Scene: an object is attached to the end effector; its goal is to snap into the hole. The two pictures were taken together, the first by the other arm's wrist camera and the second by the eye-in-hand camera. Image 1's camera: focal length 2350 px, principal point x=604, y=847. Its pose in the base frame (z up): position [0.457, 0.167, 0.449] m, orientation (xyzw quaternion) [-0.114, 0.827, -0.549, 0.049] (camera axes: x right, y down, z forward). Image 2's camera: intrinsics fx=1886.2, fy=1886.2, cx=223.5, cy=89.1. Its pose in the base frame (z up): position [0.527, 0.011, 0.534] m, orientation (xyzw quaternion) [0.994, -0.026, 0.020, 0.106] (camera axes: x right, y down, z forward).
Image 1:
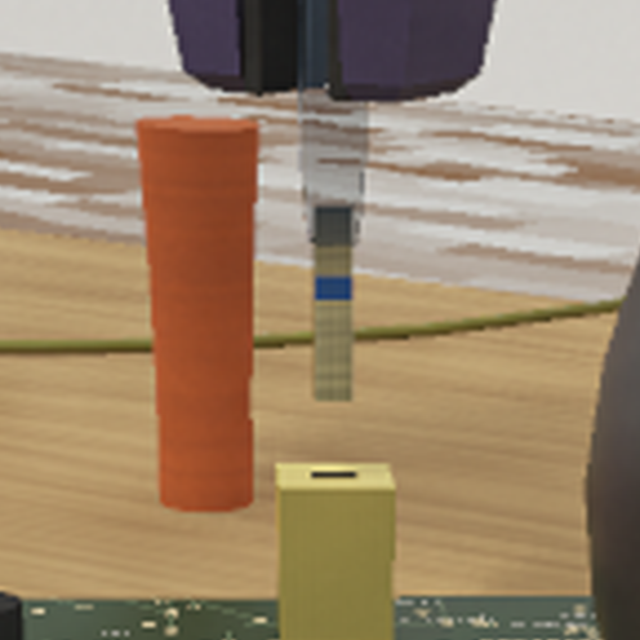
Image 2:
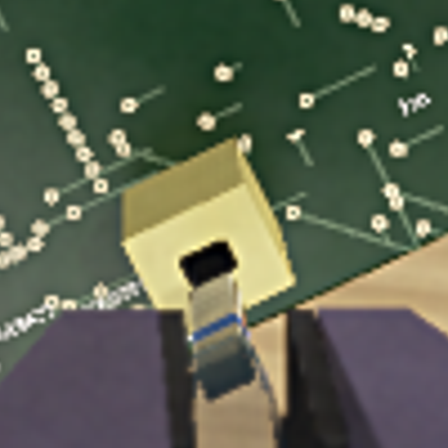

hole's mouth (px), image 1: x=334, y=475
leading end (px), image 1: x=333, y=399
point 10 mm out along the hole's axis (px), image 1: x=334, y=367
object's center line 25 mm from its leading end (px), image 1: x=333, y=114
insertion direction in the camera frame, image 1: [-0.04, 0.92, 0.39]
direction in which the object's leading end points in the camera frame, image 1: [-0.05, 0.92, 0.39]
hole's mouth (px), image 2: x=208, y=263
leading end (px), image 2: x=215, y=293
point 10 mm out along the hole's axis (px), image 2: x=213, y=305
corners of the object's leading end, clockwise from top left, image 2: x=186, y=291, x=230, y=270, x=243, y=295, x=199, y=316
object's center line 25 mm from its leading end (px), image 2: x=231, y=423
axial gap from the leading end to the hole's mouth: 7 mm
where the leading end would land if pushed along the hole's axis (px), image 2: x=211, y=264
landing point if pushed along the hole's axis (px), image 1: x=333, y=475
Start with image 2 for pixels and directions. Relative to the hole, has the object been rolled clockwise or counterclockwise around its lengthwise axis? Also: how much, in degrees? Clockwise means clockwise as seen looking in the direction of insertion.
0 deg
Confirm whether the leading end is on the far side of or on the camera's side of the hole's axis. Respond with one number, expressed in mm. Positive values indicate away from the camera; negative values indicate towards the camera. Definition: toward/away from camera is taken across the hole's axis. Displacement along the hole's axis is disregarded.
0
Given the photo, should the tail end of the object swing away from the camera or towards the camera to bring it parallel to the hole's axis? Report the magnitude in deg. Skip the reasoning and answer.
0 deg
